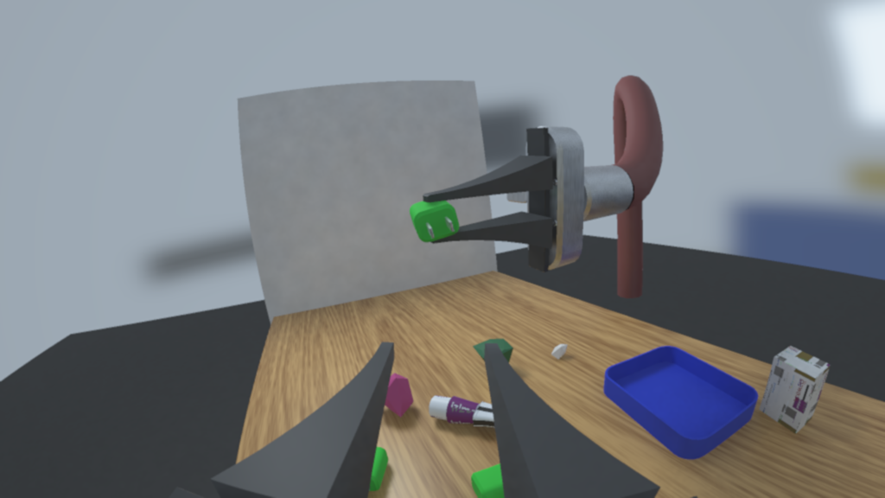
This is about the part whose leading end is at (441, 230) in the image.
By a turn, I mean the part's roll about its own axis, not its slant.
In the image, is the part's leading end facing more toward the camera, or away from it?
toward
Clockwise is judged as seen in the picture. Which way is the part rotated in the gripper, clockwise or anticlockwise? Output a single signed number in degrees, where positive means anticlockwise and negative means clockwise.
12
